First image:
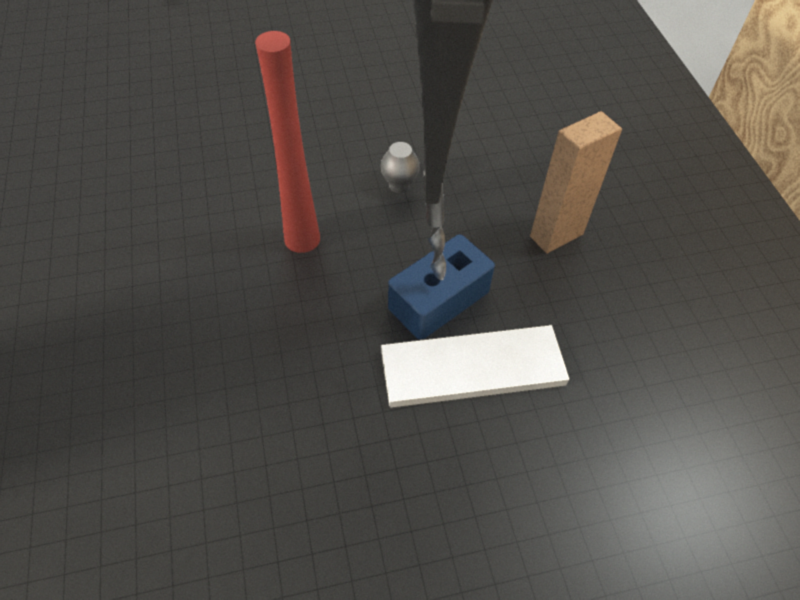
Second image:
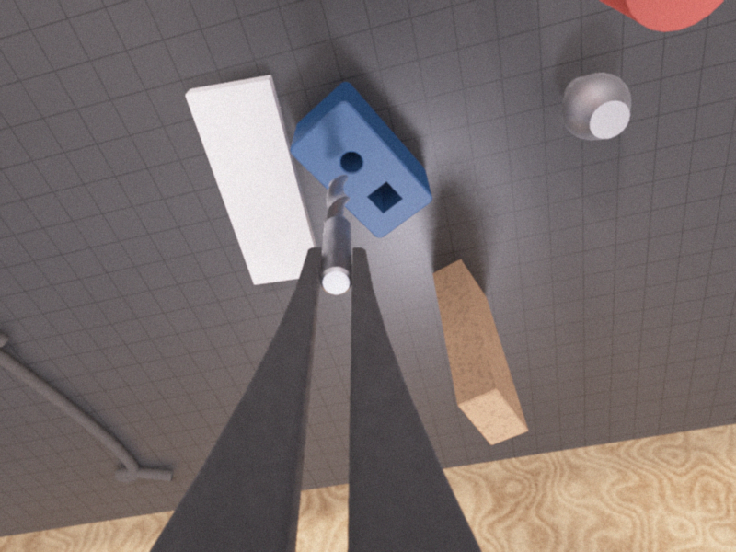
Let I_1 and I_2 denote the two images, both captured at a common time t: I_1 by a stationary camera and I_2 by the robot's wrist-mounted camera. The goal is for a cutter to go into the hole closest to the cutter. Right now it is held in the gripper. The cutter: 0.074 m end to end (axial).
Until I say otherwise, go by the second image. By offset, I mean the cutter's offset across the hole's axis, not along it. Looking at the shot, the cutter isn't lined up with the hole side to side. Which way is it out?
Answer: Left
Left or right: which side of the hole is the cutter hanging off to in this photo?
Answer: left
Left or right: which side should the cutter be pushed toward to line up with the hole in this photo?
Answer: right
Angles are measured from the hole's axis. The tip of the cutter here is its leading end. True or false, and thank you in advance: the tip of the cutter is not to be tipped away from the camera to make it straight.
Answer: True
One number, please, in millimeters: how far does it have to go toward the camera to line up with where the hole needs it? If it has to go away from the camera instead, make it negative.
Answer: +3 mm
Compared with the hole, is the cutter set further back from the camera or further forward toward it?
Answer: Further back
